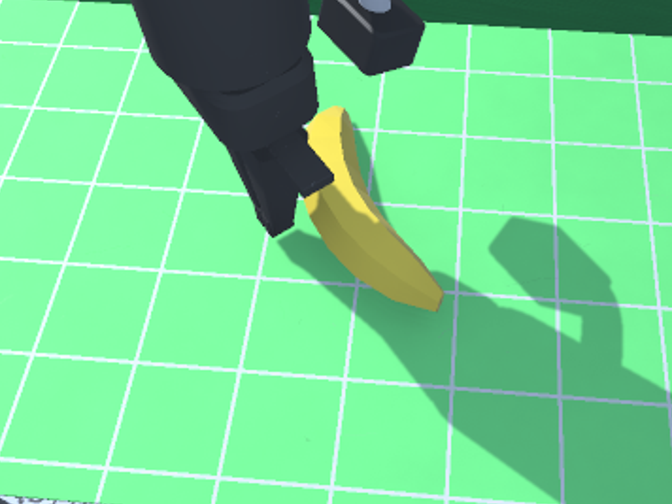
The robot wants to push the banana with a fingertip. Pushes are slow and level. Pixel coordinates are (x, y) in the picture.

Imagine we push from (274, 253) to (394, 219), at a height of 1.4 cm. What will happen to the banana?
It slides, and turns counterclockwise by about 35° (seen from above).

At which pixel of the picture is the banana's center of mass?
(350, 204)

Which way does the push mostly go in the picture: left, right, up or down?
right
